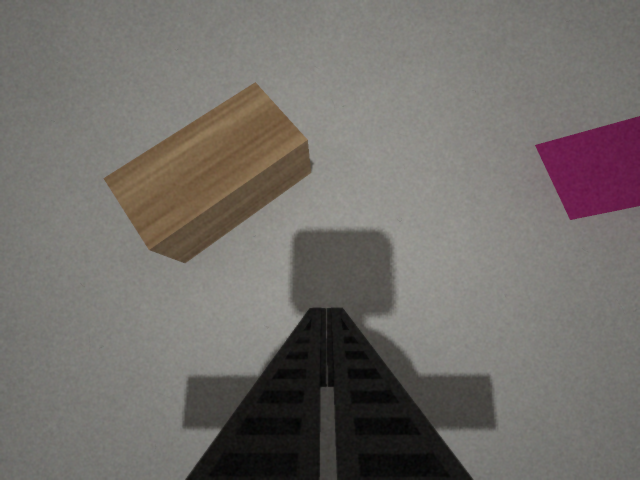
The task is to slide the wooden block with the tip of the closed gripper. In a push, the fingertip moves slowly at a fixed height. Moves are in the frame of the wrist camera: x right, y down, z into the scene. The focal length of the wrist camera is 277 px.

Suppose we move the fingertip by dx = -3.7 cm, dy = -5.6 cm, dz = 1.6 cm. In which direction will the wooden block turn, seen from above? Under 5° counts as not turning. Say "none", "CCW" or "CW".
CCW

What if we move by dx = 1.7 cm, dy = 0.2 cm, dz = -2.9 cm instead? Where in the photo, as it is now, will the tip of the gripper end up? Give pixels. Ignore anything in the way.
(392, 350)

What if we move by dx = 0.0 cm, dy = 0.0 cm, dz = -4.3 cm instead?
(330, 367)

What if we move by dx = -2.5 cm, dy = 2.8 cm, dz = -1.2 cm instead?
(248, 410)
